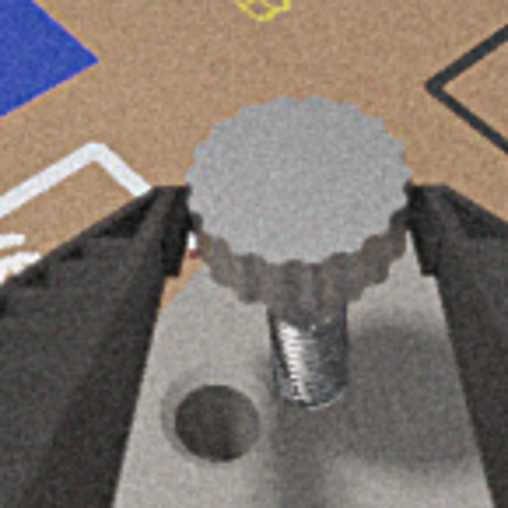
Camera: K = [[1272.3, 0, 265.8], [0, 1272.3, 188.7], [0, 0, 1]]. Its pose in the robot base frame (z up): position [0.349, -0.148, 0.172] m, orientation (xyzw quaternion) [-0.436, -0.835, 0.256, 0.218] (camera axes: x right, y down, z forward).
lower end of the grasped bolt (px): (311, 379)
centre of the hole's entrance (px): (219, 415)
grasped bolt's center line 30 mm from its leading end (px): (301, 233)
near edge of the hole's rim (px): (207, 453)
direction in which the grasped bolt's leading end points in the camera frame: [0.07, 0.66, 0.75]
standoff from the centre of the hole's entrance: 2.3 mm
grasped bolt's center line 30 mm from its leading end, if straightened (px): (357, 243)
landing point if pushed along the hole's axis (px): (308, 388)
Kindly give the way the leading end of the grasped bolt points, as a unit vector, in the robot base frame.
[-0.07, 0.20, -0.98]
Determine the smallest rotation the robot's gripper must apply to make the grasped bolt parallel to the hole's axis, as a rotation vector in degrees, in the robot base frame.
[-11, -4, 0]
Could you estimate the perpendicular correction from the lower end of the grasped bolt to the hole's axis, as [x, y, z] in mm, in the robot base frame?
[10.4, -7.3, 0.0]
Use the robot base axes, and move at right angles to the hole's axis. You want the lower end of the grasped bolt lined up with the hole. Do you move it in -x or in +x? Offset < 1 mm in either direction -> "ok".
+x
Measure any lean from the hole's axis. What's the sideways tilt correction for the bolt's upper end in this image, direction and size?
Right, 12°
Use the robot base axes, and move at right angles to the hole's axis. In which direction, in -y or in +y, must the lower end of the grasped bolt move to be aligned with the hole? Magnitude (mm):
-y, 7.3 mm
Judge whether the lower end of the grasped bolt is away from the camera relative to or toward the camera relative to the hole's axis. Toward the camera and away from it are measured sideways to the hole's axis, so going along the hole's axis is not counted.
away
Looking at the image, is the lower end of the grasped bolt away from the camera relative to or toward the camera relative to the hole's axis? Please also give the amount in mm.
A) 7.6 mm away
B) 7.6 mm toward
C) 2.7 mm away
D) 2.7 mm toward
A
